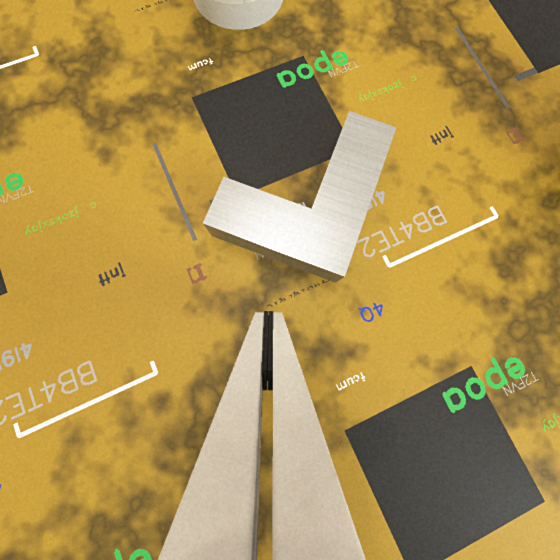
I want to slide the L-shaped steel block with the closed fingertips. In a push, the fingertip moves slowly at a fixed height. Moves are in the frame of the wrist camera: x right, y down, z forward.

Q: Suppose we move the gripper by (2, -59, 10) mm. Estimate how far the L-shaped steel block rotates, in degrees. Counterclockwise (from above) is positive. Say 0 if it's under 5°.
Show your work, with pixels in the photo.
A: The push goes from (268, 321) to (273, 212).
In the photo, it goes mostly up.
The center of mass is at (313, 207).
The push's line passes left of the center of mass.
Pushing up, left of the center of mass, turns it clockwise.
Answer: -17

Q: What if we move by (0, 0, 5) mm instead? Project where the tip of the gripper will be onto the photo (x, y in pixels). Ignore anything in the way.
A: (269, 319)

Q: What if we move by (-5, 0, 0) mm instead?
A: (258, 321)

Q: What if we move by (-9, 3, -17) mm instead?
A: (248, 333)

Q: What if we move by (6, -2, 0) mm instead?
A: (279, 318)

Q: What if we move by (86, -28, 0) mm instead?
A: (433, 267)

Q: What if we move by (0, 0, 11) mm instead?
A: (269, 318)
